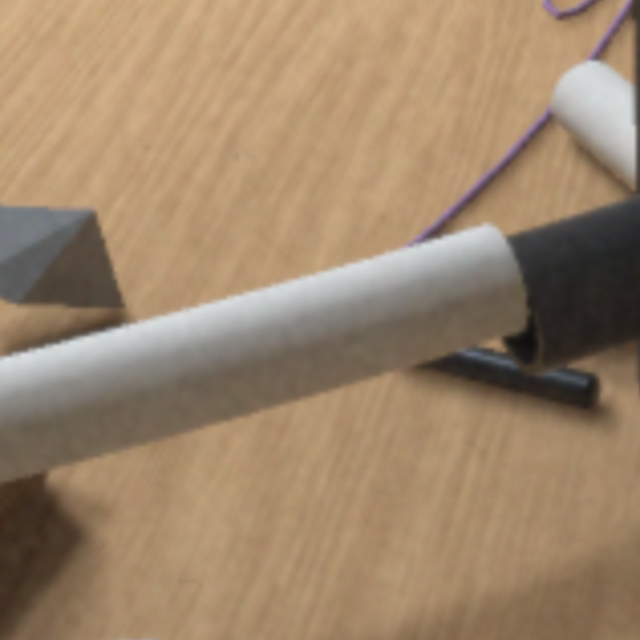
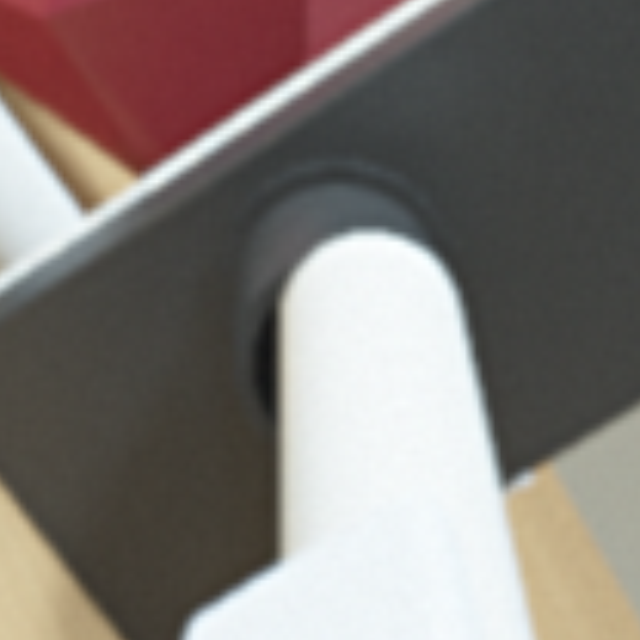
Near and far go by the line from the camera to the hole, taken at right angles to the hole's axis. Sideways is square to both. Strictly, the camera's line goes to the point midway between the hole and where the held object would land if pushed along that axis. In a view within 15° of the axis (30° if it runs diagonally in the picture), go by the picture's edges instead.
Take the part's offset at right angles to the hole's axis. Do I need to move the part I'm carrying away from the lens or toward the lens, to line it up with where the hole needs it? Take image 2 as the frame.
I need to move it away from the lens.
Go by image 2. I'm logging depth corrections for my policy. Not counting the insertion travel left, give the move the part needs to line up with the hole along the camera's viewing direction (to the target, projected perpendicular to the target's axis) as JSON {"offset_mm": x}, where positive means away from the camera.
{"offset_mm": 4.0}
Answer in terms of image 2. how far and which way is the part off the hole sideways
2.9 mm right
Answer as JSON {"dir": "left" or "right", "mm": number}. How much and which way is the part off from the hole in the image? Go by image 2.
{"dir": "right", "mm": 2.9}
